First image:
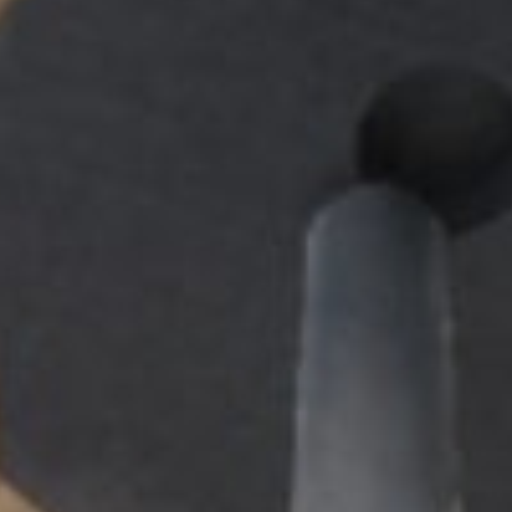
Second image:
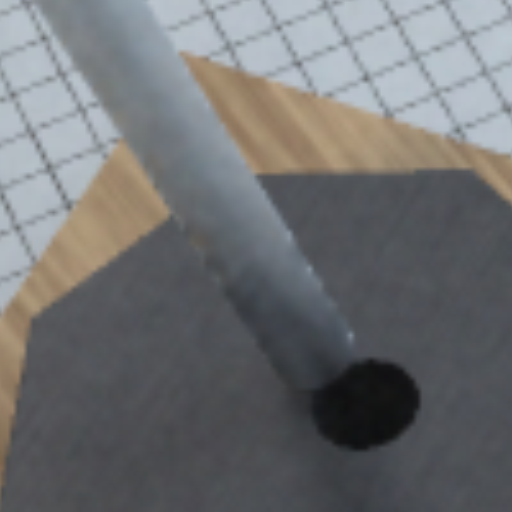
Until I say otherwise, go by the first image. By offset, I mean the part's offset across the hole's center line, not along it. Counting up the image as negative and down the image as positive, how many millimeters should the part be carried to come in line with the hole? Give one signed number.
-8.0 mm
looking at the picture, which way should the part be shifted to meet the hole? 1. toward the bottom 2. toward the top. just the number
2
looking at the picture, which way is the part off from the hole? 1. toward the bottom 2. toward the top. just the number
1
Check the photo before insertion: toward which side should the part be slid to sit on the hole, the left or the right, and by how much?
The right, 6.1 mm
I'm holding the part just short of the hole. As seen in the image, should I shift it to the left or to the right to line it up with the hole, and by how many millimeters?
To the right, 6.1 mm
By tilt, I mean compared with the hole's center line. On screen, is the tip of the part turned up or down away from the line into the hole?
up
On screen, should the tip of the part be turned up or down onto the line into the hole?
down
